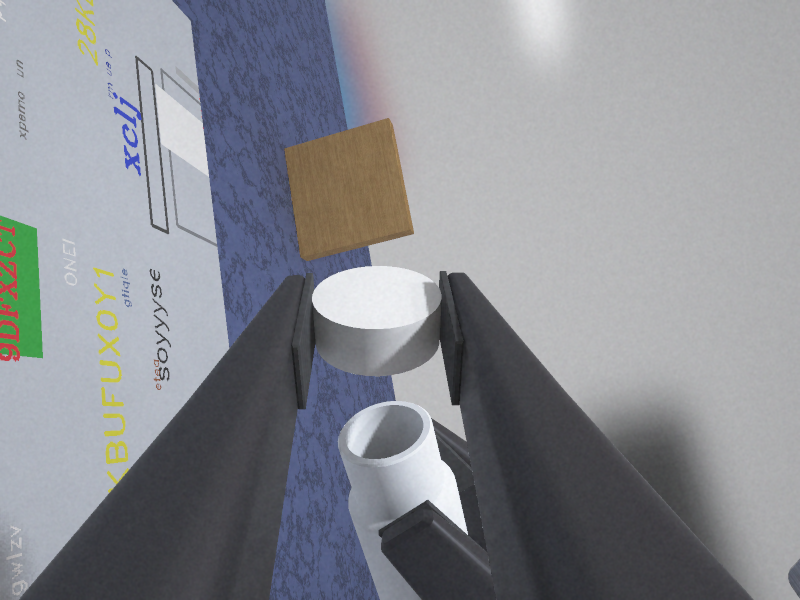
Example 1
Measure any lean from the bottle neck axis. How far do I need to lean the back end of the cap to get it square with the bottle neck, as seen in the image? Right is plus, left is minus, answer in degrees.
-12°
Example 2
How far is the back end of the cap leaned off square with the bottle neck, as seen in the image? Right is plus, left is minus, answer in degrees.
12°
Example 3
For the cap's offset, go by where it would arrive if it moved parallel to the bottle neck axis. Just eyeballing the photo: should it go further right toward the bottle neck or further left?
It should go further left.
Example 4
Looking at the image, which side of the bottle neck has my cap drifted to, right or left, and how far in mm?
Right, 5 mm
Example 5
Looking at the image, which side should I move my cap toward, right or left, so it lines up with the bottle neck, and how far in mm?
Left, 5 mm
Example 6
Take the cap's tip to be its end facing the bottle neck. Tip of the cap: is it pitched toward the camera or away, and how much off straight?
Away, 4°
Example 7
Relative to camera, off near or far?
Far
